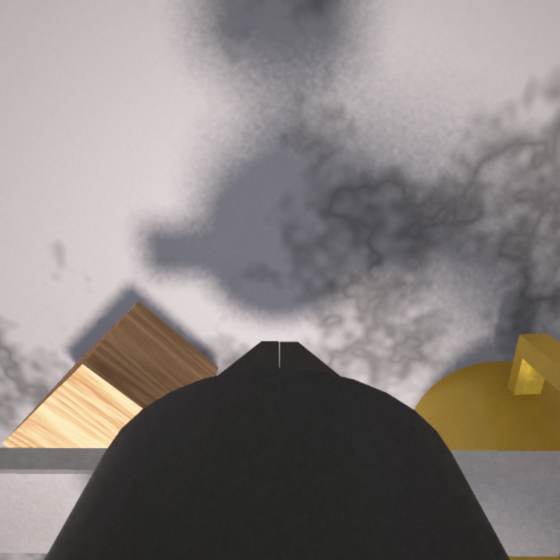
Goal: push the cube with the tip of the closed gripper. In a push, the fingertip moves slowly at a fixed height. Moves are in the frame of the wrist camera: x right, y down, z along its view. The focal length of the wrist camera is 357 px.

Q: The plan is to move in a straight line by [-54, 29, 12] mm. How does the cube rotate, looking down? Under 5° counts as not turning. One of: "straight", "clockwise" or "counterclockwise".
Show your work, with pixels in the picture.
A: The push goes from [279, 349] to [139, 419].
In the picture, it goes mostly left.
The center of mass is at [126, 399]. Projected to the push's height, it's at [104, 437].
The push's line passes through the center of mass.
Pushing left, through the center of mass, slides it with almost no turn.
Answer: straight

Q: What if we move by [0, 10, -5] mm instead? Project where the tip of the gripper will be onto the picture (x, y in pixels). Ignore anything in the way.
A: [279, 381]

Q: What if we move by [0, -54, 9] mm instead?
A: [279, 200]
